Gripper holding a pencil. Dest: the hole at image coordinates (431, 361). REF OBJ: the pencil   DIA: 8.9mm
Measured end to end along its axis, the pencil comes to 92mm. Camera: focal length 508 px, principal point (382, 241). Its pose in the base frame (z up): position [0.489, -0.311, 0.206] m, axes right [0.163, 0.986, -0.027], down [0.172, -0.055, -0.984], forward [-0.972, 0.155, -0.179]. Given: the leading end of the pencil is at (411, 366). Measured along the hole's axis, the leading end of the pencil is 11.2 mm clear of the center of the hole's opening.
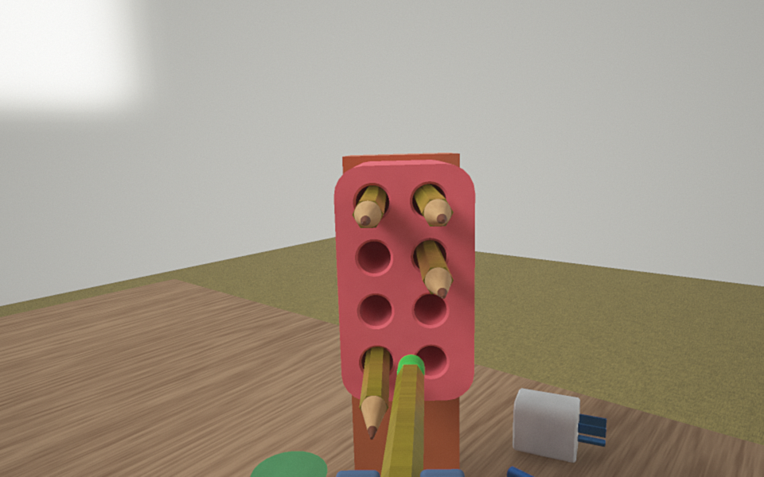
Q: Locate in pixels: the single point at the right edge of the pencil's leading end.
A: (421, 365)
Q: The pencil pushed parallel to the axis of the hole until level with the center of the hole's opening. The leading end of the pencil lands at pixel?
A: (410, 353)
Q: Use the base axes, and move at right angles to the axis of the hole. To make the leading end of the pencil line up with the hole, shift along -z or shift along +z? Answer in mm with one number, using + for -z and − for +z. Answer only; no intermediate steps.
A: 3.4
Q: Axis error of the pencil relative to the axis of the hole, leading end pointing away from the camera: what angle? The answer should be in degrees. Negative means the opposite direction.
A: 5
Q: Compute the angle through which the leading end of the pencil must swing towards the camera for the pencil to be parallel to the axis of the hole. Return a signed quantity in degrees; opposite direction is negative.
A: 5
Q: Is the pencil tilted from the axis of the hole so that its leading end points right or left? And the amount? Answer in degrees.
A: Right, 3°
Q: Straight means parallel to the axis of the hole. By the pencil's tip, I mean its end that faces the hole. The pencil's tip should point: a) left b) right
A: a
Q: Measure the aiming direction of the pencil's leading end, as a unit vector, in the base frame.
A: [-0.97, 0.24, -0.08]
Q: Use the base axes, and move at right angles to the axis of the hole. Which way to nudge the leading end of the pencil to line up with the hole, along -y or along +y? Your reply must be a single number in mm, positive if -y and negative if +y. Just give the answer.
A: -7.4
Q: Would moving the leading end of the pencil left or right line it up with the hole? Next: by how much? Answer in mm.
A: Right, 7.0 mm
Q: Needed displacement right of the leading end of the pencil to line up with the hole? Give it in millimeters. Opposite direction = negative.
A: 7.0
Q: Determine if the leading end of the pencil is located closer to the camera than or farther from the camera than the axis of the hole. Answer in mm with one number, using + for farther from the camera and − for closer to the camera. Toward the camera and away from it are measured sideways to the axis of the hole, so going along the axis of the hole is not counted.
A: -4.2
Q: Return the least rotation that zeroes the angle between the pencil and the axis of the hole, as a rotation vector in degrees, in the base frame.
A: [1, 5, 4]
